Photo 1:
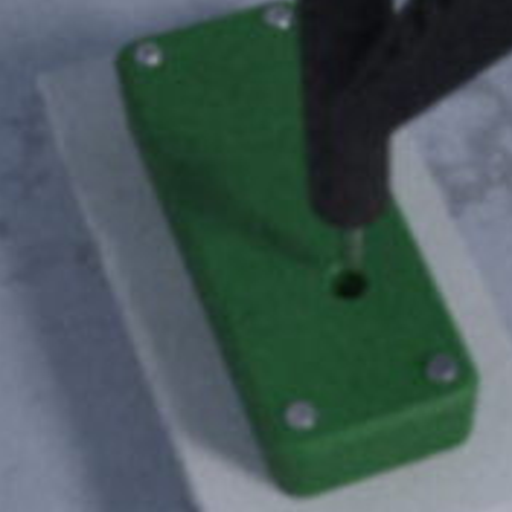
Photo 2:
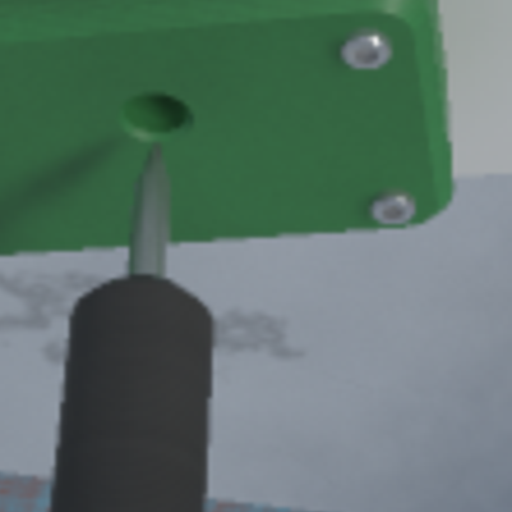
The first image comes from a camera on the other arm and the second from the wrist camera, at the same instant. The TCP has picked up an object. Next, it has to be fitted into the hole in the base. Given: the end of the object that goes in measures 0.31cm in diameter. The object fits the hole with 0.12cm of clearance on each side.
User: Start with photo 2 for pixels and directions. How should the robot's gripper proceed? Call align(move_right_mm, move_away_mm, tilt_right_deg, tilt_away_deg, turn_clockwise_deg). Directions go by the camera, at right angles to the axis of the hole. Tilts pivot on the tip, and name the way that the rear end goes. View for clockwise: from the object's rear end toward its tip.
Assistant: align(-0.2, 0.3, 0, 0, 0)
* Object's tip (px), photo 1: [349, 271]
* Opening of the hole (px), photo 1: [347, 282]
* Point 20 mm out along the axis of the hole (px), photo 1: [346, 199]
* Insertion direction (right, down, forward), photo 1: [-0.03, 0.37, 0.93]
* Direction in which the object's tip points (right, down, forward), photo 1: [-0.03, 0.37, 0.93]
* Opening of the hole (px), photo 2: [155, 118]
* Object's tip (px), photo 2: [156, 143]
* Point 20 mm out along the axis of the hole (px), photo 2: [140, 310]
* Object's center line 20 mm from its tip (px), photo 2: [140, 341]
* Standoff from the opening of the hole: 0.31 cm
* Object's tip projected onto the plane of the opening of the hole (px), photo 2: [158, 115]
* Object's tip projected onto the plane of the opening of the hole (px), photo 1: [350, 283]
